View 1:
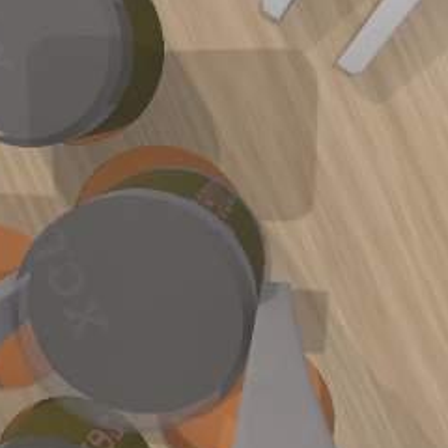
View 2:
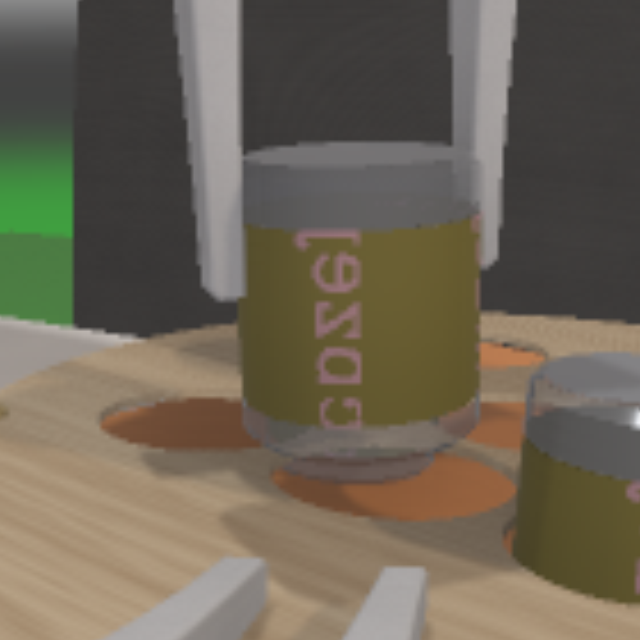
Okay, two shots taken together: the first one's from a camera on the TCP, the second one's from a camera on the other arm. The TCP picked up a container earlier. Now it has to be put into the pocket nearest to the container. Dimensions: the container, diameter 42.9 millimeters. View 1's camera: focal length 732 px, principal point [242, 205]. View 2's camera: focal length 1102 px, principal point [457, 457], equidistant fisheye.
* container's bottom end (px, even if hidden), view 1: [175, 255]
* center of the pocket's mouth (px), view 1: [160, 237]
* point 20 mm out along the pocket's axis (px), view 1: [136, 257]
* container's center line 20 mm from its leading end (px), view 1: [160, 276]
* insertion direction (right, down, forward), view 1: [0.16, -0.18, 0.97]
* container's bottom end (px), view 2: [362, 425]
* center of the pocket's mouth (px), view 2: [394, 473]
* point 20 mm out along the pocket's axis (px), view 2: [400, 369]
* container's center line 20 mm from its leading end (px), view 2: [359, 319]
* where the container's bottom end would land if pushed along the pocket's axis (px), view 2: [359, 474]
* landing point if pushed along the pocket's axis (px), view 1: [184, 245]

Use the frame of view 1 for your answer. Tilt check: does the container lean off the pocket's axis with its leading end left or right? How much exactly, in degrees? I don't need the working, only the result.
5 degrees left

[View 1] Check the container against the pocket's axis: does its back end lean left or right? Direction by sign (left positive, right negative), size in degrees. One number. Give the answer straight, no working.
-5

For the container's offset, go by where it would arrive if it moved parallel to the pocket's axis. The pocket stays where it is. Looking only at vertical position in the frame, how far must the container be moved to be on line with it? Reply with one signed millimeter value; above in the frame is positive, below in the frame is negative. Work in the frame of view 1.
+2 mm

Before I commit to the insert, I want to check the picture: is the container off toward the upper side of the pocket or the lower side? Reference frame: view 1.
It's off toward the lower side in the picture.
